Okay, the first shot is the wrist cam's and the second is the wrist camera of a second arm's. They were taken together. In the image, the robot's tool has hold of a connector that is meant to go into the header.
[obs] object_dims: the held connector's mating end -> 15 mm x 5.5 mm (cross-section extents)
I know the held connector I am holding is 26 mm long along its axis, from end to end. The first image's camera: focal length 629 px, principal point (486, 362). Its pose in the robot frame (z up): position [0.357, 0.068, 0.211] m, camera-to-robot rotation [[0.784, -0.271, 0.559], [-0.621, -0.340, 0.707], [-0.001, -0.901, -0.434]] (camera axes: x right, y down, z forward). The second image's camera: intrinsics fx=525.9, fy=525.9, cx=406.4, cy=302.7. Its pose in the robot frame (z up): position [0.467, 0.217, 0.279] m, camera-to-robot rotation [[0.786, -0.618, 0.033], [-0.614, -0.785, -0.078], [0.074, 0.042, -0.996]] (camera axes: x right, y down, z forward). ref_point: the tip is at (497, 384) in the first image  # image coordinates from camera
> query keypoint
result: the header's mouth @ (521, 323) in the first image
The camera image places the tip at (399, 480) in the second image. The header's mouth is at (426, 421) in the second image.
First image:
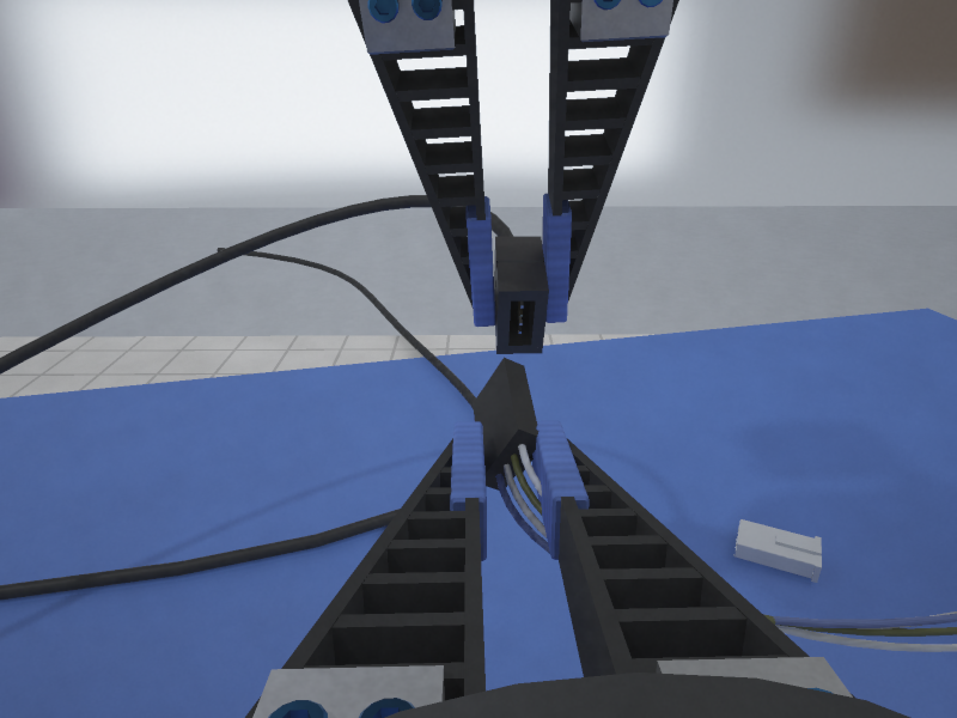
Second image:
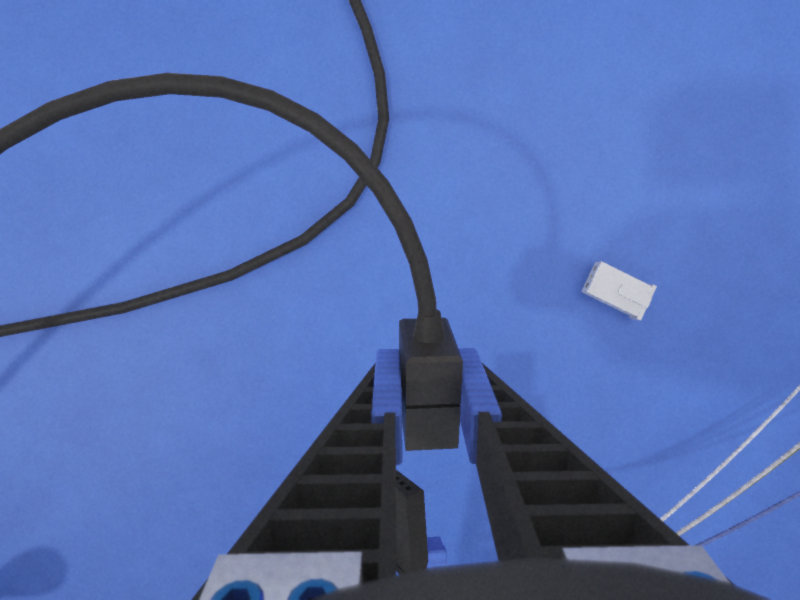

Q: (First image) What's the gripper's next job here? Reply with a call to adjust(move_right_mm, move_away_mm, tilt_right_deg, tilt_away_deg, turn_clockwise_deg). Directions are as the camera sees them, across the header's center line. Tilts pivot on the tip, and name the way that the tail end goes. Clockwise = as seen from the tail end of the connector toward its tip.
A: adjust(6.9, -0.7, -4, 11, -29)
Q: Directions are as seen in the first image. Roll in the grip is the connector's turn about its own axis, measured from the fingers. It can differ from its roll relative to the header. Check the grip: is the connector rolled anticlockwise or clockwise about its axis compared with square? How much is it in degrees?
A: 29° clockwise
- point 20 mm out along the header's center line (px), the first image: (526, 381)
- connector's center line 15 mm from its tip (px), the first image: (504, 425)
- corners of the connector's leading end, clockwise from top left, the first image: (503, 356), (524, 364), (492, 410), (472, 402)
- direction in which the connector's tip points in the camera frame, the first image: [-0.08, -0.58, 0.81]
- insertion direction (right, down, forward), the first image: [-0.03, -0.72, 0.69]
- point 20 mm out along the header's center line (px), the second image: (425, 484)
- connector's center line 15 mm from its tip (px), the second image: (402, 530)
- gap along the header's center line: 19.5 mm
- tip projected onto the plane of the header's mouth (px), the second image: (399, 419)
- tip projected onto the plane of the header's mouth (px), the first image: (495, 327)
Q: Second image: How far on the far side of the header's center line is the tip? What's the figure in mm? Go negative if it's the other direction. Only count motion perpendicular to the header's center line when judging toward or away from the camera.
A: 0.6
